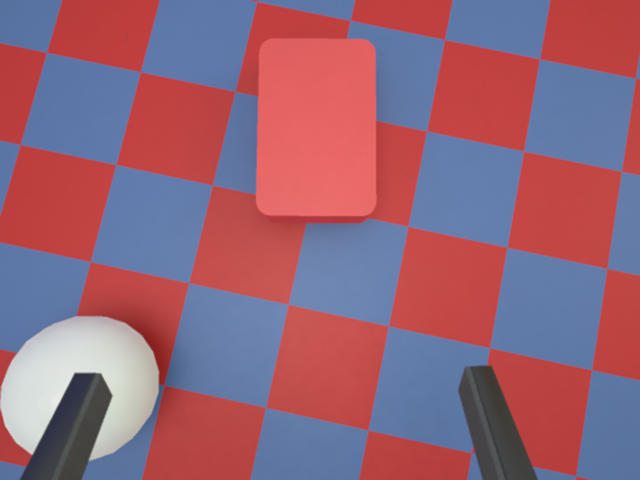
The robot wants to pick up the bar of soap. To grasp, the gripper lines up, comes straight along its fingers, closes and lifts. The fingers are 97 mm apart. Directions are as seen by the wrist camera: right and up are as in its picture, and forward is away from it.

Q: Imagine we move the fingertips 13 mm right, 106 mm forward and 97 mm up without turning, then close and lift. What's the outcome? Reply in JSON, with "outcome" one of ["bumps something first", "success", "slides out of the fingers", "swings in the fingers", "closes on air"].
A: {"outcome": "success"}
